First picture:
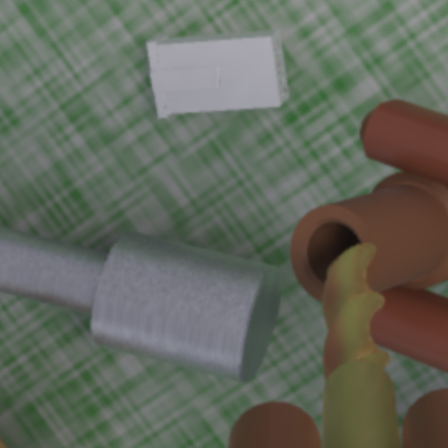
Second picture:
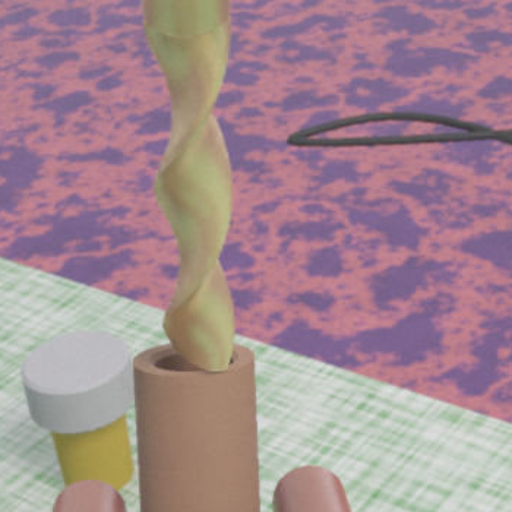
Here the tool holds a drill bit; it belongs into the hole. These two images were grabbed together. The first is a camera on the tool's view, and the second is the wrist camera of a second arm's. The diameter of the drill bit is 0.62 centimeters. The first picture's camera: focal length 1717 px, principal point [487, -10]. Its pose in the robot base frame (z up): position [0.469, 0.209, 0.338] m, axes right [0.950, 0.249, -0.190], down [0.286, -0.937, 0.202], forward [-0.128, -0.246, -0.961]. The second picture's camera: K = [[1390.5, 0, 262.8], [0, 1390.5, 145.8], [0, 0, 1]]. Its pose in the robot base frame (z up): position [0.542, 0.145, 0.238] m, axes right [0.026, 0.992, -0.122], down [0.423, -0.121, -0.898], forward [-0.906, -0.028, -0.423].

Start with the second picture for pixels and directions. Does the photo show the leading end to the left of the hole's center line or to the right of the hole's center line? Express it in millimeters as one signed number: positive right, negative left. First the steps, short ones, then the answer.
Leading end at [199, 352], hole at [193, 357]
Gap along the axis ≈ 1.4 mm
Pushed straight in, it lands at [200, 367]
Its miss has a component of 6.0 px right
Scale that way ≈ 11.44 px/mm
Offset = 6.0 / 11.44 = 0.5 mm
So: 0.5
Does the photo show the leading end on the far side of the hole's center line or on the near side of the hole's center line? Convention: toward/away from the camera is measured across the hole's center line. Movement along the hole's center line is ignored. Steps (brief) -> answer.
The second picture: leading end at [199, 352], hole at [193, 357]
The first picture: leading end at [351, 262], hole at [332, 255]
Let g be the gap along the axis, d the offset away from the second picture's camera, and s the offset to the right in the second picture
s ≈ 0.5 mm
In the second picture it looks 0.4 mm out along the axis: 0.96 g + 0.29 d = 0.4
In the first picture it looks 1.3 mm across the axis (down is positive): -0.56 d - 0.83 s = 1.3
Solving: g = 1.3 mm, d = -3.1 mm
So: Near side
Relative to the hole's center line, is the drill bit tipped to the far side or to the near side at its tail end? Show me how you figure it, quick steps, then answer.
If it were straight, the drill bit would be seen about 74° from end-on
It's seen about 41° from end-on
Its tail end leans 74 - 41 = 33° to the near side, so its leading end points to the far side
So: Near side
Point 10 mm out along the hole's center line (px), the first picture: [282, 271]
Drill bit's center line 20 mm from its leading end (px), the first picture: [355, 329]
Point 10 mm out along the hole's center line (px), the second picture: [188, 247]
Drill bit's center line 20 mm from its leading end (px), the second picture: [192, 179]
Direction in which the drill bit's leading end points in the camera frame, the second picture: [0.00, 0.76, 0.65]
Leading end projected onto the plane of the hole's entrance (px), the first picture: [357, 260]
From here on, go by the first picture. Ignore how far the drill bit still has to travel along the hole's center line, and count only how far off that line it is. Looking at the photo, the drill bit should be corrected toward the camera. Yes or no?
No
